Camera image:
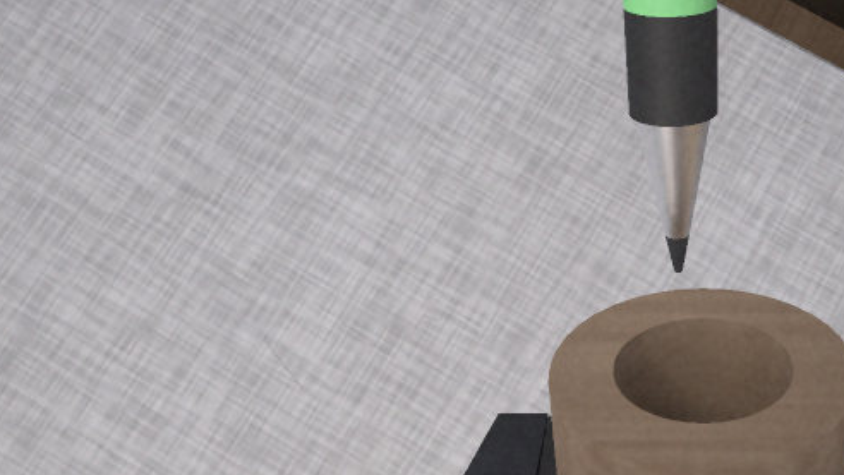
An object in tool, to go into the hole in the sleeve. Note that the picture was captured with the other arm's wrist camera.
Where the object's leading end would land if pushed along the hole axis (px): [678, 278]
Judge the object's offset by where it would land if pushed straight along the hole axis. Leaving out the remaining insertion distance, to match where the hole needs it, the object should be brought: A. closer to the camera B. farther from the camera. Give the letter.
A
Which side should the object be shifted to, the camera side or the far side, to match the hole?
The camera side, 14 mm.
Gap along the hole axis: 1 mm
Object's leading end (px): [678, 270]
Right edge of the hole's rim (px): [793, 365]
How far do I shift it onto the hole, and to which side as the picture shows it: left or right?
2 mm to the right
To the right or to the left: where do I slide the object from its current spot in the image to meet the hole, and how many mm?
To the right, 2 mm
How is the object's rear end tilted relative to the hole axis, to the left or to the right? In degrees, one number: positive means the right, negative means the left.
-0.8
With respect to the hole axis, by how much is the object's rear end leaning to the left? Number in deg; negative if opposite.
0.8
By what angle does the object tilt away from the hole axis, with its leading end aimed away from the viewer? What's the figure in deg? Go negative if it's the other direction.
-0.8
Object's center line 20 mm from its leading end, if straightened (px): [675, 58]
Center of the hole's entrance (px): [703, 366]
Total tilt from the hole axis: 1.1 degrees
